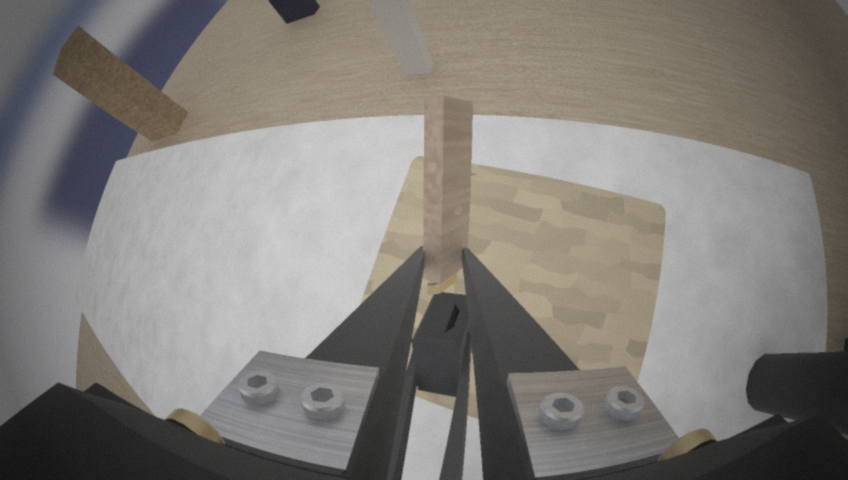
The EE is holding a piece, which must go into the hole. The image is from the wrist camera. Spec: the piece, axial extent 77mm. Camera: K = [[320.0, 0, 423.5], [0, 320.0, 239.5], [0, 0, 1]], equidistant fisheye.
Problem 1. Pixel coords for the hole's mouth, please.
[453, 317]
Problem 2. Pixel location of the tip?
[445, 286]
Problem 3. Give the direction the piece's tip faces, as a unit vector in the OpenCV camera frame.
[-0.01, 0.94, 0.33]
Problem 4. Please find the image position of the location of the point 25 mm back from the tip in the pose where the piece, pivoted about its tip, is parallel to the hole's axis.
[443, 233]
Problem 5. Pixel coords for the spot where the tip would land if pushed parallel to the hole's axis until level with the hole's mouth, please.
[447, 338]
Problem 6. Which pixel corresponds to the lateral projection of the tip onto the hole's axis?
[452, 266]
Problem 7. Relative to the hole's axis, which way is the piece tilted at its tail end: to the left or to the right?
Right
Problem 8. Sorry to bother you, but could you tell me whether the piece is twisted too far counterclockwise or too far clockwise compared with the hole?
Clockwise
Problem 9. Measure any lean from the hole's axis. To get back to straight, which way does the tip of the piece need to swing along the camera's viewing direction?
Away from the camera
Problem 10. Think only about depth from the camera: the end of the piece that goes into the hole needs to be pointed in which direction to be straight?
Away from the camera
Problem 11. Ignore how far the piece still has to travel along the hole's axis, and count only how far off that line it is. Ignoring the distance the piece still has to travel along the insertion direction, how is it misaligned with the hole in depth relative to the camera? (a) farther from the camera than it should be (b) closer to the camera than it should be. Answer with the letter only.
b
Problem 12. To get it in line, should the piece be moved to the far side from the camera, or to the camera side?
To the far side from the camera, 16 mm.
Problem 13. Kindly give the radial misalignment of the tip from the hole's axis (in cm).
1.6
